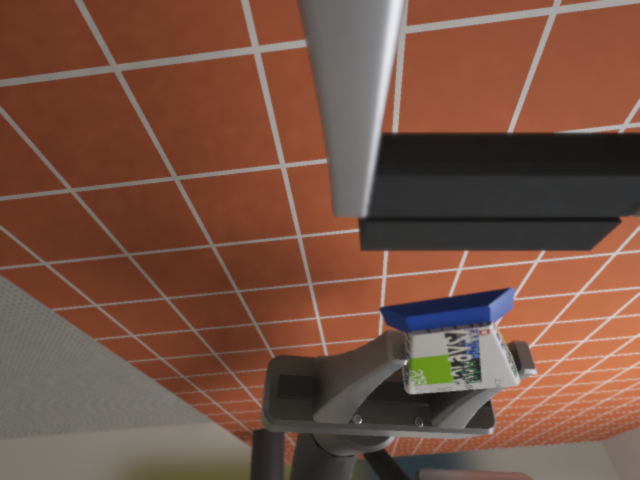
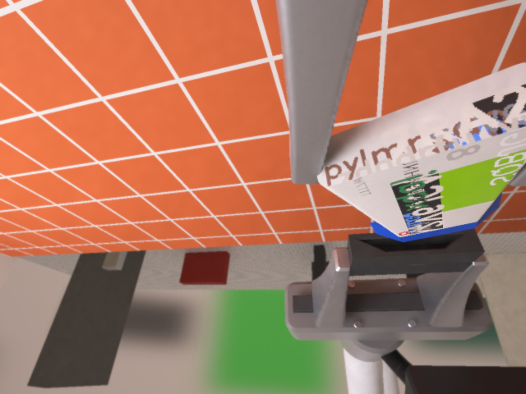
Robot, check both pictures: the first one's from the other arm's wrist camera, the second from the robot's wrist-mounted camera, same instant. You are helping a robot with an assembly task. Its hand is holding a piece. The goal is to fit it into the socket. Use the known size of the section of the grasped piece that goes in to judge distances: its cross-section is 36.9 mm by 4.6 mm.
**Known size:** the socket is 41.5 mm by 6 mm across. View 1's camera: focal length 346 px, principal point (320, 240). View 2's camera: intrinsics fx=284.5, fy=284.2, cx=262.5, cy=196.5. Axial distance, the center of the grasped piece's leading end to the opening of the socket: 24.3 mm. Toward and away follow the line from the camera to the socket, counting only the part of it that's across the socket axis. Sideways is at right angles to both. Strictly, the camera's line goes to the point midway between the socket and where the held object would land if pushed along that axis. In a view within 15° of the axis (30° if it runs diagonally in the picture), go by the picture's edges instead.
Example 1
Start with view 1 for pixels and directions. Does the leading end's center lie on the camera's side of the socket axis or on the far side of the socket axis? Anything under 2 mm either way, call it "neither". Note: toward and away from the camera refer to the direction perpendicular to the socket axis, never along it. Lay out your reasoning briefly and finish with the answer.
View 1: leading end at (444, 304), socket at (468, 230)
View 2: leading end at (435, 229), socket at (412, 242)
Let g be the gap along the axis, d the offset away from view 1's camera, and s the offset to the right in view 1
s ≈ 4.2 mm
In view 1 it looks 20.7 mm out along the axis: 0.69 g - 0.73 d + 0.03 s = 20.7
In view 2 it looks 4.0 mm across the axis (right is positive): -0.96 d - 0.28 s = 4.0
Solving: g = 24.1 mm, d = -5.4 mm
Final answer: Camera's side

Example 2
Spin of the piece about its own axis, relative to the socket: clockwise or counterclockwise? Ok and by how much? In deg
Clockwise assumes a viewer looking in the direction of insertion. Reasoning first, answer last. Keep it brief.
Across its leading end, its midline runs from (384, 313) to (511, 294)
Matched to the socket, that would run from (384, 314) to (510, 294)
So it's rolled about 1° counterclockwise
Final answer: Counterclockwise, 1 degree

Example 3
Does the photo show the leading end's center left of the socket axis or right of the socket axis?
Right

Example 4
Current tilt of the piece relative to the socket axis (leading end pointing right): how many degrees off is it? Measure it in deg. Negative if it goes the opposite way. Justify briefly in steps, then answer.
Leading end at (444, 304)
50 mm back along its center line: (456, 368)
If it were straight, that would be at (407, 360)
The difference has a component of 45.8 px right
At about 2.86 px/mm, that's 45.8 / 2.86 = 16.0 mm
Its back end leans asin(16.0 / 50) = 19° that way, so its leading end points left
Final answer: -19
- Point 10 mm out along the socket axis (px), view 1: (455, 255)
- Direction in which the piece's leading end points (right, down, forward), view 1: [-0.34, -0.61, -0.71]
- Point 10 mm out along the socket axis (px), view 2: (418, 231)
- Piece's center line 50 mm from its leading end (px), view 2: (418, 144)
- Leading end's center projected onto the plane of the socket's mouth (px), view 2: (417, 257)
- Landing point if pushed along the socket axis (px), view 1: (476, 255)
